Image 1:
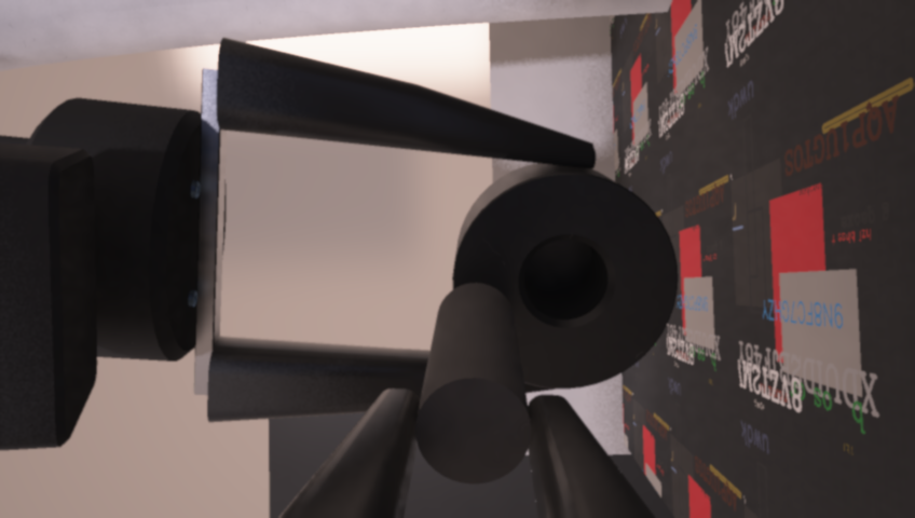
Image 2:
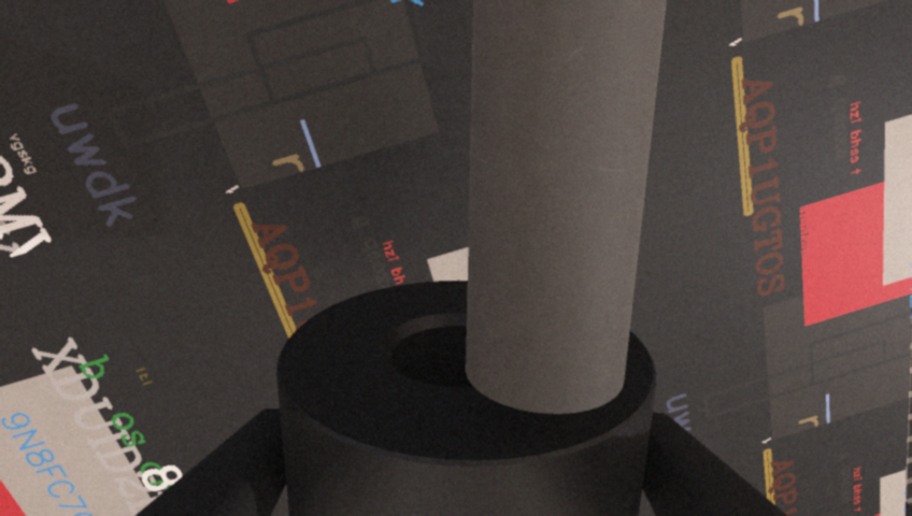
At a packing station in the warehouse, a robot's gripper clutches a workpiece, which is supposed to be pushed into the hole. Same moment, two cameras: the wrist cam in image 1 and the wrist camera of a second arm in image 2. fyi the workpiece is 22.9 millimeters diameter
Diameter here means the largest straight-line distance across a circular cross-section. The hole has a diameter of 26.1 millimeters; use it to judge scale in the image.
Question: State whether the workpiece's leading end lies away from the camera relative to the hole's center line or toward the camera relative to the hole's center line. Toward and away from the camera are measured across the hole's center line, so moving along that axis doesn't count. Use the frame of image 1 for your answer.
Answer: away
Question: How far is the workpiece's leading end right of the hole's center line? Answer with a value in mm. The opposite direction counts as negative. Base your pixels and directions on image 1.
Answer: -29.5
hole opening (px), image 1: [566, 281]
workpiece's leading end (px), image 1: [475, 320]
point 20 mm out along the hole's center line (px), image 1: [576, 300]
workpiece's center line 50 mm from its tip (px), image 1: [474, 390]
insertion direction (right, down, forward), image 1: [0.03, -0.23, 0.97]
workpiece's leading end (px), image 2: [543, 370]
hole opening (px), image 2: [459, 346]
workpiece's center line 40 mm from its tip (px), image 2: [561, 91]
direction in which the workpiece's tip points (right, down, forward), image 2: [-0.01, 0.94, 0.34]
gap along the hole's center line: 10.3 mm
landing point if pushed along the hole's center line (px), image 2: [539, 429]
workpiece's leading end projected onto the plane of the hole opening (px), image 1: [475, 309]
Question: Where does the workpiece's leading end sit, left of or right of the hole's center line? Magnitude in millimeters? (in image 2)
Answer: right, 14.0 mm
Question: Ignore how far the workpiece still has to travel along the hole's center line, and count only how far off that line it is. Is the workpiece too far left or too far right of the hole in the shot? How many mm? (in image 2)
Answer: Right, 14.0 mm
